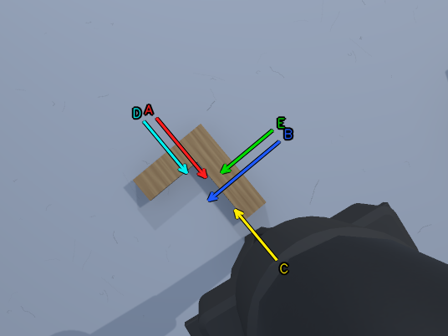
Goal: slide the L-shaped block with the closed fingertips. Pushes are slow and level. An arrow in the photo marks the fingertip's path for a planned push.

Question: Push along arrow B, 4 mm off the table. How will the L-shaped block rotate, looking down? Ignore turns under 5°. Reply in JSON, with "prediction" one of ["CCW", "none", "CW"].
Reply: {"prediction": "CW"}
